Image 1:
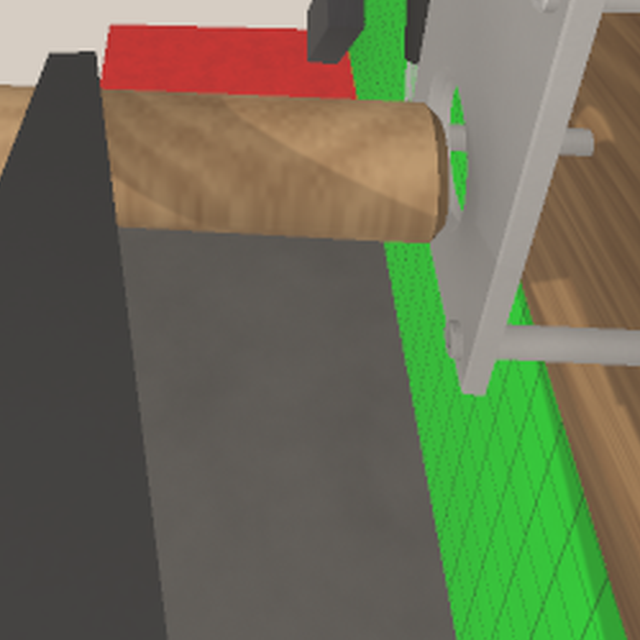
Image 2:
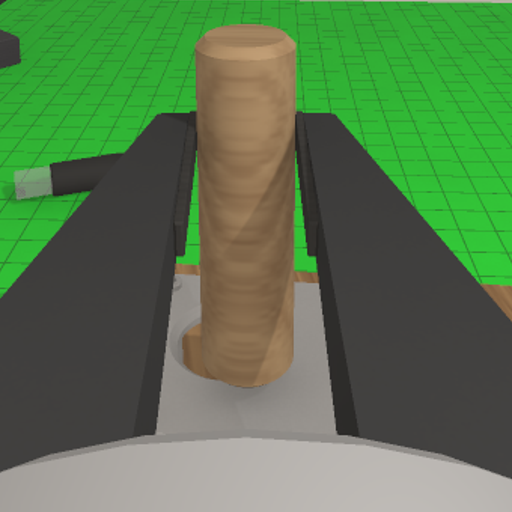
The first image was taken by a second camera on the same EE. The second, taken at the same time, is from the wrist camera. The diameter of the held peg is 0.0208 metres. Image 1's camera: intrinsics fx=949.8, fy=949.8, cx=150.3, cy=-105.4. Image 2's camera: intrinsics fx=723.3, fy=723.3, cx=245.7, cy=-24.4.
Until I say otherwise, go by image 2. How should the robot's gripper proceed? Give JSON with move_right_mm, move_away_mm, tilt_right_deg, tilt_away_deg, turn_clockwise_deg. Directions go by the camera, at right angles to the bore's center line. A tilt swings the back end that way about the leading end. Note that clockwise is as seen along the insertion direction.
{"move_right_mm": -5.5, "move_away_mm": 12.3, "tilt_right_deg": 0, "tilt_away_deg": -2, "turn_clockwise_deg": 0}
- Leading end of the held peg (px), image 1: x=437, y=172
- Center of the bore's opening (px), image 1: x=445, y=147
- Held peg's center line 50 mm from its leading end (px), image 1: x=112, y=156
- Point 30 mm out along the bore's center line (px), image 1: x=263, y=141
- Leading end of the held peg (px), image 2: x=247, y=359
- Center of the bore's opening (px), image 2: x=224, y=337
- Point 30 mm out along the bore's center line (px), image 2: x=223, y=228
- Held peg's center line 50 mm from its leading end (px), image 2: x=246, y=155
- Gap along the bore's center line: 4 mm
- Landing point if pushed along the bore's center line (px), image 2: x=247, y=375
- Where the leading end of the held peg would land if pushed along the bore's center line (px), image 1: x=466, y=173
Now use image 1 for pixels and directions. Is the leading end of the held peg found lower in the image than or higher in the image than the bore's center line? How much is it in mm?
Lower, 4 mm
